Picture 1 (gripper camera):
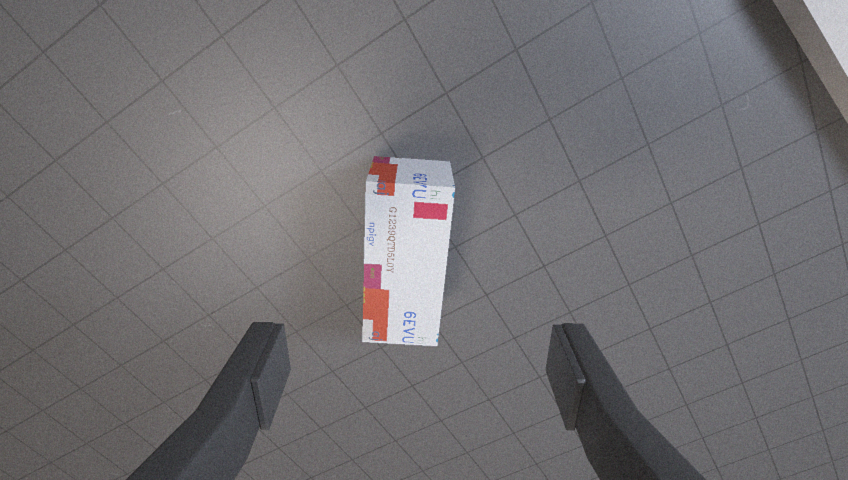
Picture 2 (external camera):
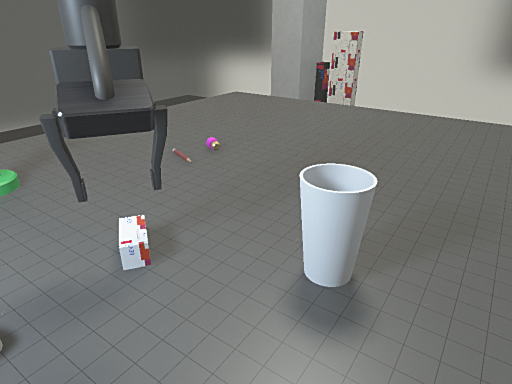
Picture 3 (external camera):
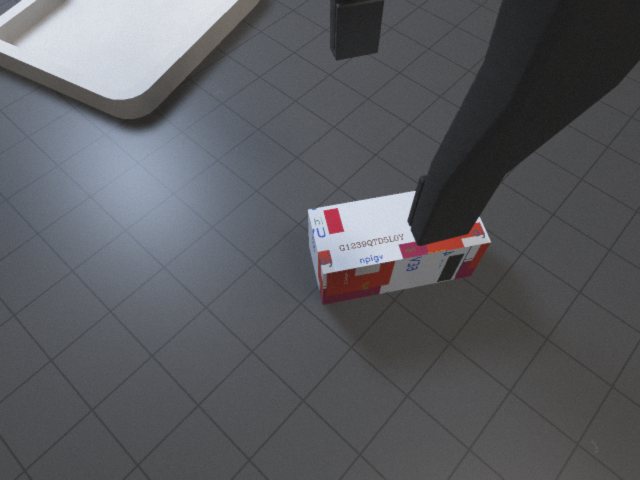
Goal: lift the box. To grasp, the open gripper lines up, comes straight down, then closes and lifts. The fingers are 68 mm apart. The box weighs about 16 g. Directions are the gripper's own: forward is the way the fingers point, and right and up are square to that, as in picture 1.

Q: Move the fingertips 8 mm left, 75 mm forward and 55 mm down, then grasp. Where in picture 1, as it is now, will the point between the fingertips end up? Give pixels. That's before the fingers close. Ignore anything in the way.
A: (402, 334)

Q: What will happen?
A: The fingers miss it, and close on air.
